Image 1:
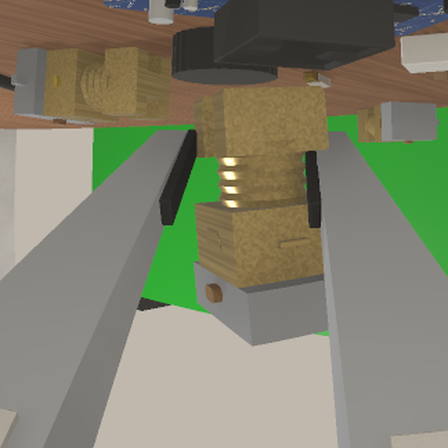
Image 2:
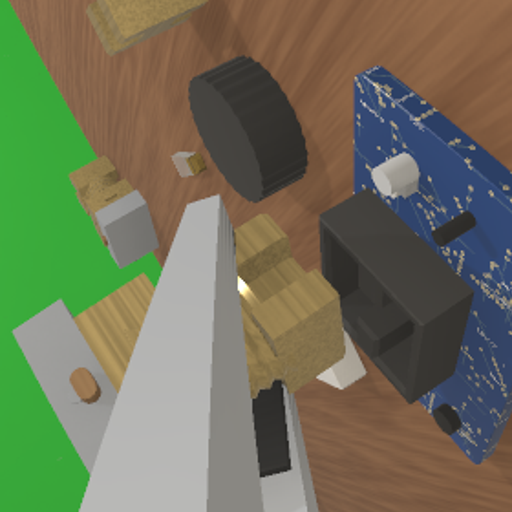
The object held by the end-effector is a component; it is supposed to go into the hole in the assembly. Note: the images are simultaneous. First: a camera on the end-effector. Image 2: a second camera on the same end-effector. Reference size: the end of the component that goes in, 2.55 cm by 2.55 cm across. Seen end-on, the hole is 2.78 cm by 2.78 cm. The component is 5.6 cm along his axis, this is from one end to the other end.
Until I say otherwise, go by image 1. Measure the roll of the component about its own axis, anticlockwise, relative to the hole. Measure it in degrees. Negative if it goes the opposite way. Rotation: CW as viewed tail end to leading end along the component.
-1.0
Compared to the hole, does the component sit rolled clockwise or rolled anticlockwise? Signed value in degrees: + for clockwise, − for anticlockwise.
1.0
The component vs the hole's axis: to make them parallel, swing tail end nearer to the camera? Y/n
yes
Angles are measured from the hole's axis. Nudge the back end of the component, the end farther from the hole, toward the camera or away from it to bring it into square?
Toward the camera
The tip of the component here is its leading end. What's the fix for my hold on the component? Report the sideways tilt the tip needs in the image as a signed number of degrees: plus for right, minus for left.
4.1°
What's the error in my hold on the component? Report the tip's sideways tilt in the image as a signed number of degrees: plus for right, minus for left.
-4.1°
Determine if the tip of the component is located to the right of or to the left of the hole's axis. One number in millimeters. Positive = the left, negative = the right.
11
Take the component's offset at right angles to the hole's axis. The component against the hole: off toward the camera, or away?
away
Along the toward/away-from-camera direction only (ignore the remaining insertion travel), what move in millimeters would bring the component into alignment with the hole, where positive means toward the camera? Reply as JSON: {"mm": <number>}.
{"mm": 5}
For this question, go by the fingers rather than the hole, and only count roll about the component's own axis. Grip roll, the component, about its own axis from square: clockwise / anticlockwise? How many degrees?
clockwise, 24.5°
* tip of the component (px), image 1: [255, 93]
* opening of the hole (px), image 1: [299, 55]
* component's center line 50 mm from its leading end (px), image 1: [270, 289]
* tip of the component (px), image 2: [308, 284]
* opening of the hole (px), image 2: [365, 314]
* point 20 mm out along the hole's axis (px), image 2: [289, 362]
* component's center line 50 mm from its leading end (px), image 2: [105, 418]
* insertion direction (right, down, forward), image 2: [0.82, -0.51, 0.26]
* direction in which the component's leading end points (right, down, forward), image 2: [0.82, -0.55, 0.19]
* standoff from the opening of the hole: 8 mm
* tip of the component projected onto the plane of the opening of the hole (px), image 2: [340, 265]
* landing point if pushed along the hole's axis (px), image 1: [255, 60]
